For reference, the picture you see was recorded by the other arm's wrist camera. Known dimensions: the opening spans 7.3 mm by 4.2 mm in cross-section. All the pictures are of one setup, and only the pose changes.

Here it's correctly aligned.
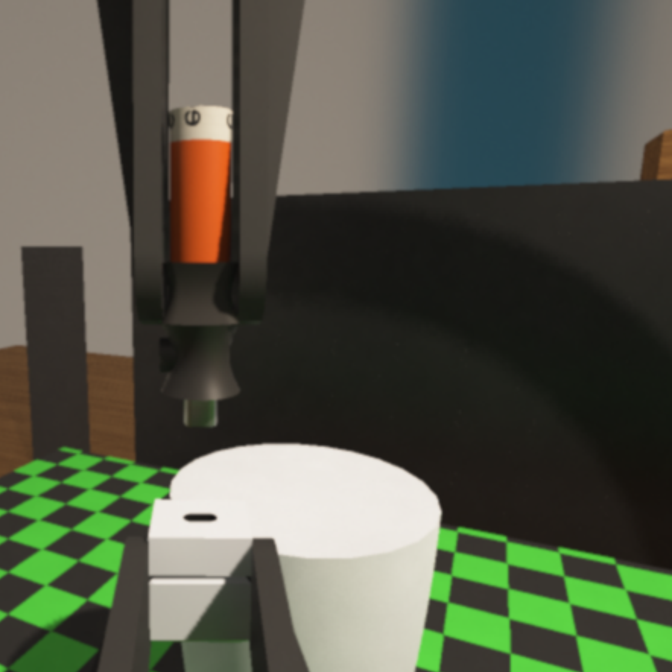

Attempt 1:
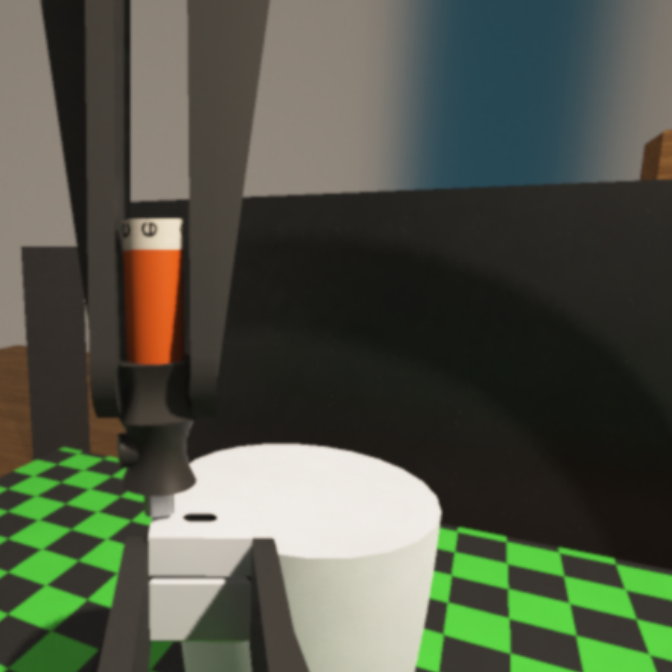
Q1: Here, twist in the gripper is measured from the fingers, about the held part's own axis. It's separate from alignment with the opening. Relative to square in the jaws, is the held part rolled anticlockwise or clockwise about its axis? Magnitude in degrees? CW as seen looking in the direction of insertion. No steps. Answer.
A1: anticlockwise, 14°
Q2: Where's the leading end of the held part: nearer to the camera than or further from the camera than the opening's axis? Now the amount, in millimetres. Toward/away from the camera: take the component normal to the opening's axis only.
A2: 0.0 mm
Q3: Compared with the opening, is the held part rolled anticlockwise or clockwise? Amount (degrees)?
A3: anticlockwise, 14°
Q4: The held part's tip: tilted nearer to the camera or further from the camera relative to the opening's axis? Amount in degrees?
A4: nearer, 1°
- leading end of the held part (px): (159, 513)
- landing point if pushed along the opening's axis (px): (159, 518)
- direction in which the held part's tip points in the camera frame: [0.01, 0.98, 0.17]

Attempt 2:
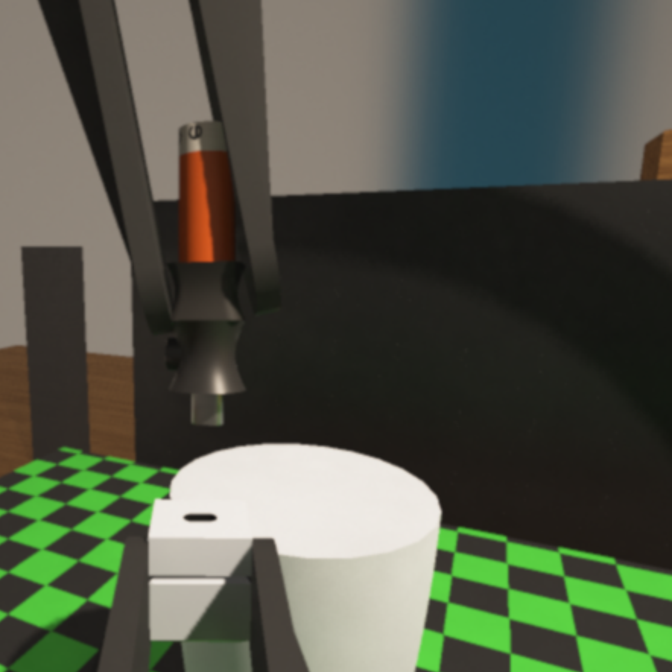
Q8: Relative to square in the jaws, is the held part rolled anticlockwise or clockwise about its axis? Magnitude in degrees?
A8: clockwise, 11°
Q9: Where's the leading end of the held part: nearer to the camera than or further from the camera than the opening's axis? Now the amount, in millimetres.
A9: further, 1.8 mm
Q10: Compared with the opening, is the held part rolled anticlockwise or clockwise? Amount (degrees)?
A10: clockwise, 12°
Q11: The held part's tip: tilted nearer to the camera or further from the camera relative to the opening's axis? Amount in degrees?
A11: nearer, 8°
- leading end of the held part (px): (207, 423)
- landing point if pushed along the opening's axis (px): (206, 513)
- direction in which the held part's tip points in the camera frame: [0.00, 1.00, 0.05]

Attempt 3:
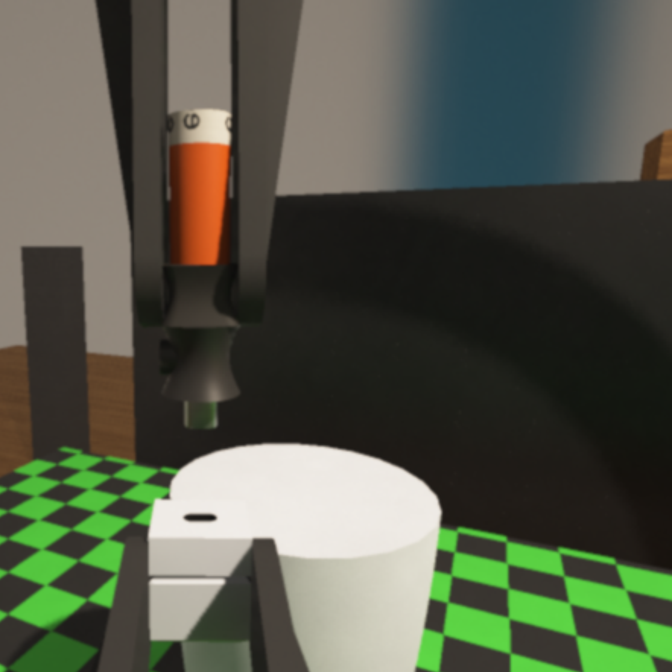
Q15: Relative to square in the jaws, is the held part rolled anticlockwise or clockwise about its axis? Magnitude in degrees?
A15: 0°
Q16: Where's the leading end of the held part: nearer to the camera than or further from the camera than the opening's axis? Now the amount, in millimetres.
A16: further, 0.2 mm
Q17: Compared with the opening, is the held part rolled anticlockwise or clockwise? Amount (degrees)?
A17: 0°
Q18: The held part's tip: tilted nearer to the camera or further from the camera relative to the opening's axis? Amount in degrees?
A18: 0°
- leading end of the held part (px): (200, 426)
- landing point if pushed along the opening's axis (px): (200, 517)
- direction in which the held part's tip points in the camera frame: [0.01, 0.98, 0.18]

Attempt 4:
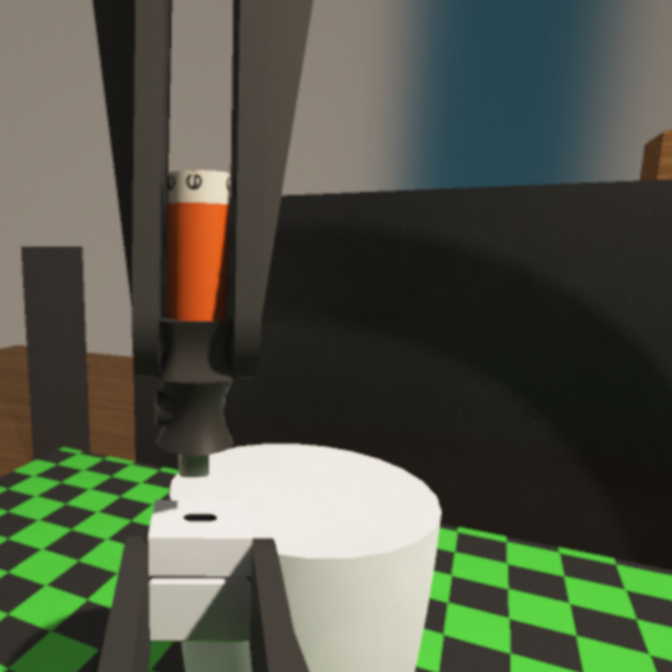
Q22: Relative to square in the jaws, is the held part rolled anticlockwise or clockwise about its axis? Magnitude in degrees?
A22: anticlockwise, 7°
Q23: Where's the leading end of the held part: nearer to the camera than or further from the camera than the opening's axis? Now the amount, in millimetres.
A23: nearer, 0.1 mm
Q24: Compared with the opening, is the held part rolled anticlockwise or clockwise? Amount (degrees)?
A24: anticlockwise, 7°
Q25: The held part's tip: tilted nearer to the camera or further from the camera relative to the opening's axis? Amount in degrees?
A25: 0°
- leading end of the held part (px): (194, 474)
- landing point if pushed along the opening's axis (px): (194, 517)
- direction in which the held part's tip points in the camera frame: [-0.02, 0.98, 0.19]

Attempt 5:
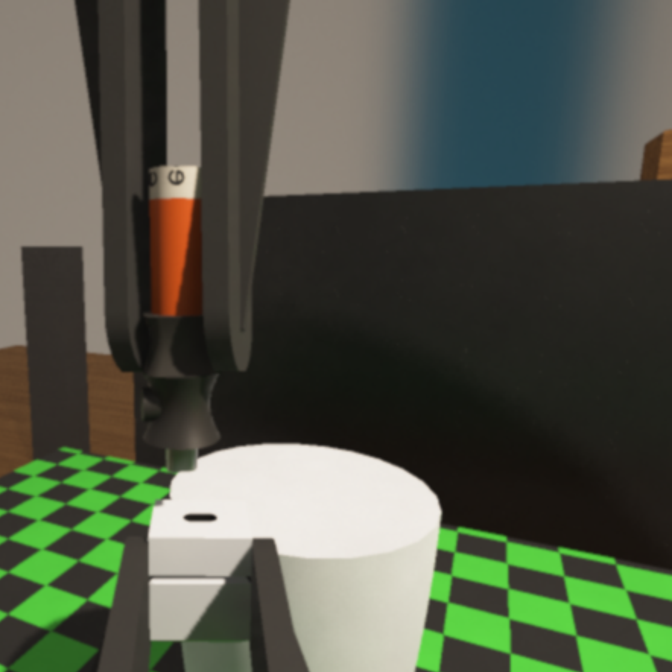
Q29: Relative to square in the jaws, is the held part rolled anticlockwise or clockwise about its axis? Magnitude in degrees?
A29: anticlockwise, 25°
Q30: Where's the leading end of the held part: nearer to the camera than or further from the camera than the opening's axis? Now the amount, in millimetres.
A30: further, 0.8 mm
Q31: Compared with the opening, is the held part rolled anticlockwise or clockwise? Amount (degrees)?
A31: anticlockwise, 11°
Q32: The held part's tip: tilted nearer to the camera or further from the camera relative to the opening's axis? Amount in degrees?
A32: 0°
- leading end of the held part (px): (181, 469)
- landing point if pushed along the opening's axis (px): (182, 515)
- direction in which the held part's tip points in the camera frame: [0.00, 0.98, 0.19]

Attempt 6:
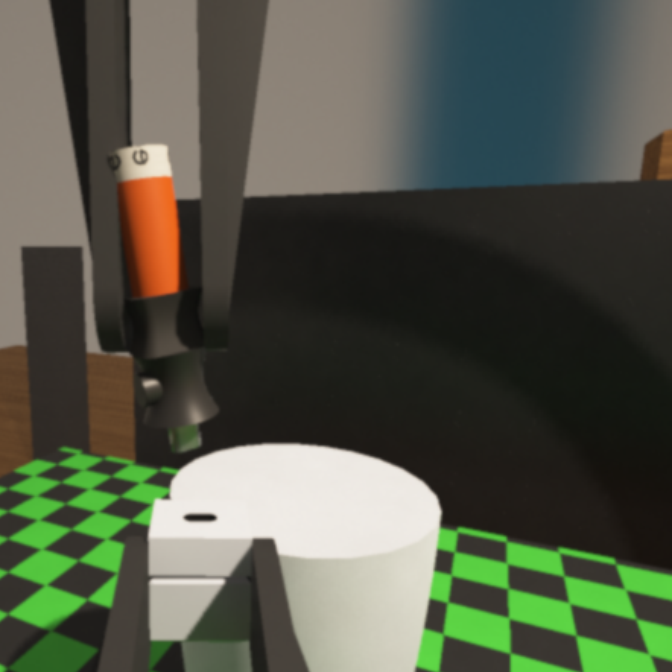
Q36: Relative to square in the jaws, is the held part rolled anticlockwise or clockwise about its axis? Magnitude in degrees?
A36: anticlockwise, 27°
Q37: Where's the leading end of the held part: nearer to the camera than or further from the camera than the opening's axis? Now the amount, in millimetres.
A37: further, 2.1 mm
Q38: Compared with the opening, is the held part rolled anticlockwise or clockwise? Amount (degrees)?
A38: anticlockwise, 27°
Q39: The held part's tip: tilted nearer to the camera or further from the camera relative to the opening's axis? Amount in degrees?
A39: 0°
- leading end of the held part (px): (186, 447)
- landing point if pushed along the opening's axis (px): (186, 512)
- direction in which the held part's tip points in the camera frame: [0.15, 0.97, 0.19]

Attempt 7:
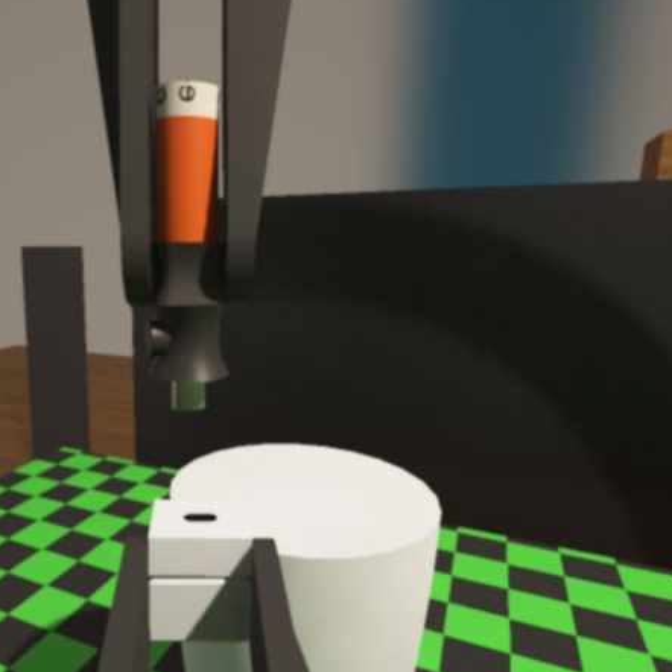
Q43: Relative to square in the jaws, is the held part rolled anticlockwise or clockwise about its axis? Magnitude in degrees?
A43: anticlockwise, 17°
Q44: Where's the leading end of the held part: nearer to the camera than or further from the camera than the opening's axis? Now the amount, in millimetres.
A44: nearer, 1.1 mm
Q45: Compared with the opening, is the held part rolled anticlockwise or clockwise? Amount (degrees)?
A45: anticlockwise, 17°
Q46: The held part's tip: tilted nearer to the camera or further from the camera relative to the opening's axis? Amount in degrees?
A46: 0°
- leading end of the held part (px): (188, 407)
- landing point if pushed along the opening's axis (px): (189, 519)
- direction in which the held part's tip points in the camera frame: [0.00, 0.98, 0.19]
